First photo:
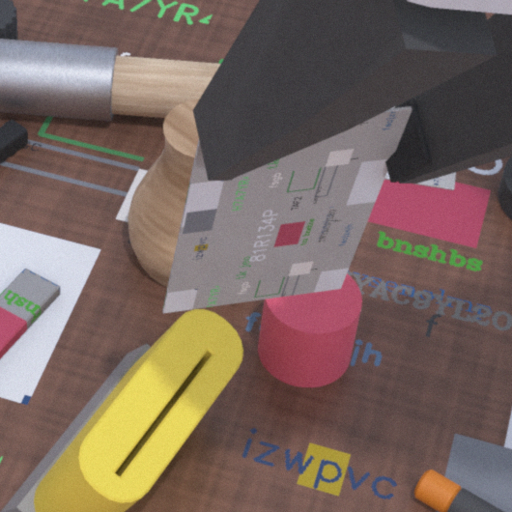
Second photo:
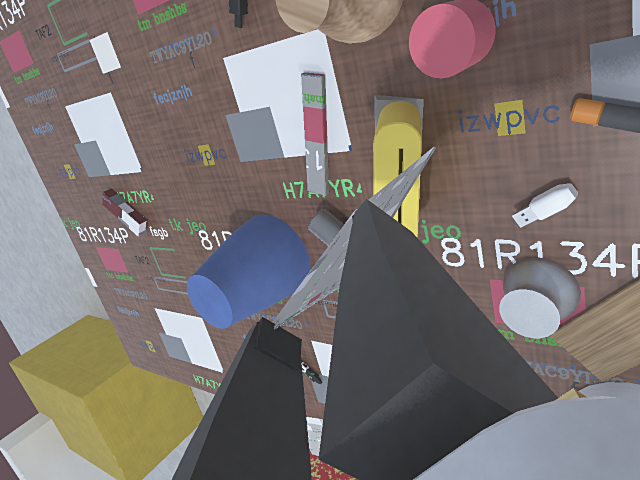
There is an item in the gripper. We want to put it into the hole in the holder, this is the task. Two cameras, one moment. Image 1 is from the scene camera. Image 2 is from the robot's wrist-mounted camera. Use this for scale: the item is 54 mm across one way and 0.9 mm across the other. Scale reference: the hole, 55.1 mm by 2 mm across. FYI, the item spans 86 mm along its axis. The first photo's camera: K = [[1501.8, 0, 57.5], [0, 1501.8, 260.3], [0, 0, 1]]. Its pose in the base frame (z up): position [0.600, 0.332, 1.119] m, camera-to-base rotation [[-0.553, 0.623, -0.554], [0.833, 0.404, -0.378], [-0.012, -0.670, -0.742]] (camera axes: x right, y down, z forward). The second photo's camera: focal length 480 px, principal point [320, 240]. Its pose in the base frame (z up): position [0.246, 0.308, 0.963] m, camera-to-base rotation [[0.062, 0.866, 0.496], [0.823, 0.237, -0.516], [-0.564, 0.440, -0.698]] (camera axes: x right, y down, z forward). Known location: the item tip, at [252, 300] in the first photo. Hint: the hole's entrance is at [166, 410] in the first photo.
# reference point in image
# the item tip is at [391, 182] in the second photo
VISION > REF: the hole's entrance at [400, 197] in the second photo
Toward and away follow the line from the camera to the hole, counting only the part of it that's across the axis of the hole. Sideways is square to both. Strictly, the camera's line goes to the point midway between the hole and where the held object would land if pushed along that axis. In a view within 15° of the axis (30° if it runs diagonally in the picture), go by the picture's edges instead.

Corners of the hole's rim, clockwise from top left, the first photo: [207, 350], [212, 354], [121, 475], [116, 471]
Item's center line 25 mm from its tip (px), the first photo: [266, 254]
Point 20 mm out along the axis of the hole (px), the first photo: [192, 386]
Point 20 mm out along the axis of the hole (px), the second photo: [398, 214]
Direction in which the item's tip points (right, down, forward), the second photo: [0.43, -0.56, 0.71]
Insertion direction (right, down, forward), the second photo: [0.17, -0.50, 0.85]
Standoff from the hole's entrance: 37.4 mm
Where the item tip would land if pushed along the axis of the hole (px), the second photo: [394, 153]
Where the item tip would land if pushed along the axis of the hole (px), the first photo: [199, 350]
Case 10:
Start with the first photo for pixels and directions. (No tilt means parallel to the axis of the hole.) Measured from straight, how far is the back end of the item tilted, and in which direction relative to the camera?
9°, toward the camera
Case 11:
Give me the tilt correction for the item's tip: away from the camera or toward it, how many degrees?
Toward the camera, 9°
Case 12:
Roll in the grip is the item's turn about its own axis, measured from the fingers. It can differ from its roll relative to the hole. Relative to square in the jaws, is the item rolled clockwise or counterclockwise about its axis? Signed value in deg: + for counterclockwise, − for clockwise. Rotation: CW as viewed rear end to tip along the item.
-6
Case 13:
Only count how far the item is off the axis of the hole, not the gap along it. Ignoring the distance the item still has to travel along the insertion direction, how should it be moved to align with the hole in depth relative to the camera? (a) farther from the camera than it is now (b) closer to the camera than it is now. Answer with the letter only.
b
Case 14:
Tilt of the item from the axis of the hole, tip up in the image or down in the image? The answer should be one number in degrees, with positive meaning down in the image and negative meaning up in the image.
+15
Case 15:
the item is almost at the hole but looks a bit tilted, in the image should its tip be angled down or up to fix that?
its tip should be angled up.
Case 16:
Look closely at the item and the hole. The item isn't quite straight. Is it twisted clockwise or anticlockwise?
clockwise
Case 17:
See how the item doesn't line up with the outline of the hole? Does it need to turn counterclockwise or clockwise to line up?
counterclockwise
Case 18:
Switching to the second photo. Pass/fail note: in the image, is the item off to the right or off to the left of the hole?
Off to the left
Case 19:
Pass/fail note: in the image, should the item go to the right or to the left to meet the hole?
To the right
